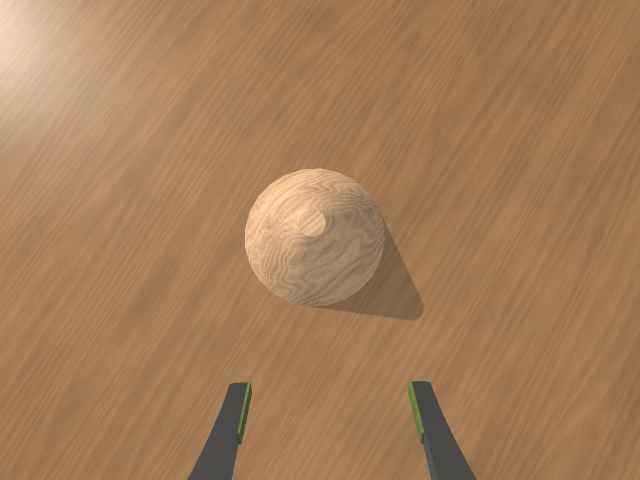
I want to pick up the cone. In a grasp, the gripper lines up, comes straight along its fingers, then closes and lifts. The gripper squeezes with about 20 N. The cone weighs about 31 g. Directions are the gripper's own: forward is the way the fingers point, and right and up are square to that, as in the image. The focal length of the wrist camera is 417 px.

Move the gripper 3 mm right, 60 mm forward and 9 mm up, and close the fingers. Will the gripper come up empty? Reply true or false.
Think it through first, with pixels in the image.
Open fingertips: (276, 279) and (393, 278)
Their height above the table: 10 mm
Way in: clear.
The fingers overlap it by 3 mm from their tips.
They only catch its edge, so the first finger pushes it aside.
Answer: true
